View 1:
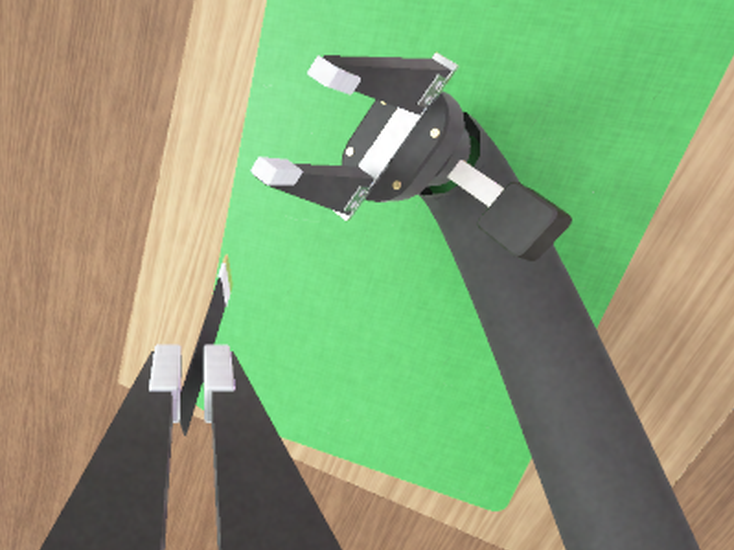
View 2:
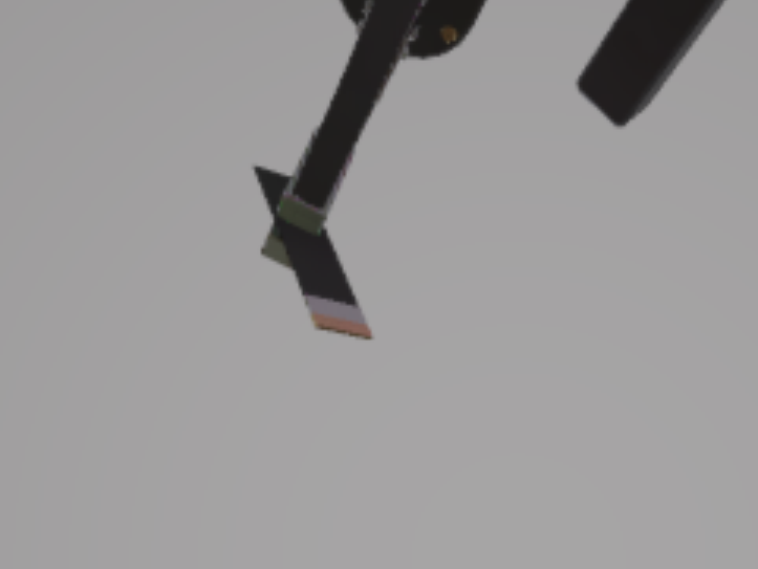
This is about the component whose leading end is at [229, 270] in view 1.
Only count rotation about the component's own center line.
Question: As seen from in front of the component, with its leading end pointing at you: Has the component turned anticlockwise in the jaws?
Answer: no
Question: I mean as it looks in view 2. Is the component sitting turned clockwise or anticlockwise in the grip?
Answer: clockwise
